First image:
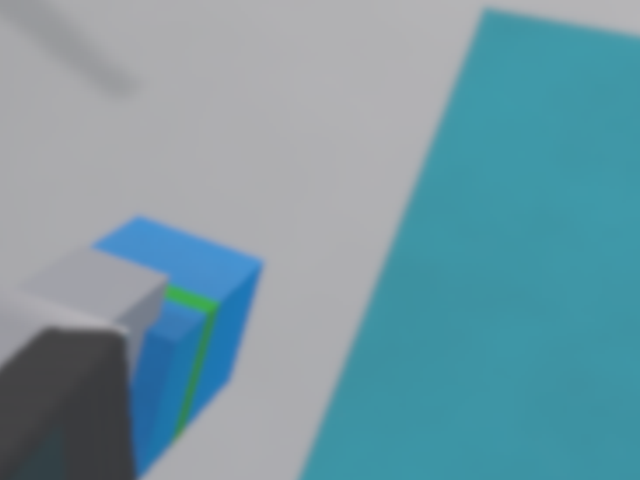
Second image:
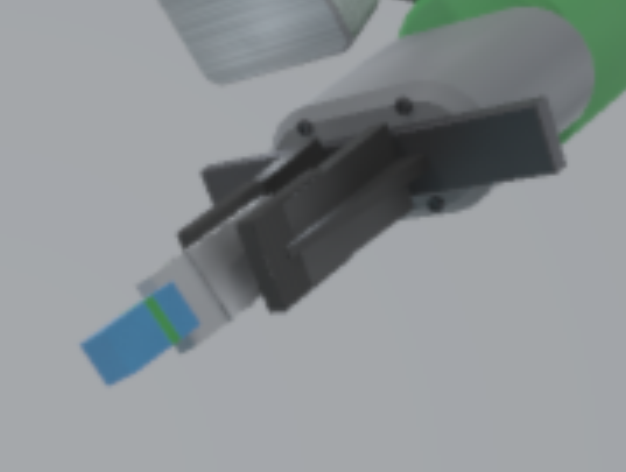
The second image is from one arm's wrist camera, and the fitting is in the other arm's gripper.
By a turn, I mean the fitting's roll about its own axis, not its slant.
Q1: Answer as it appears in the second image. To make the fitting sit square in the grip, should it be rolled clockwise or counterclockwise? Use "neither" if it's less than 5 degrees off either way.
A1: Clockwise
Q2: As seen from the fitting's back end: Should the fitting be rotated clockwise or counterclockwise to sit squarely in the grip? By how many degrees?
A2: Counterclockwise, 17 degrees
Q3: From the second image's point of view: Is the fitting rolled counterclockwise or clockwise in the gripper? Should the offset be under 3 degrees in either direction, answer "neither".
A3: Counterclockwise
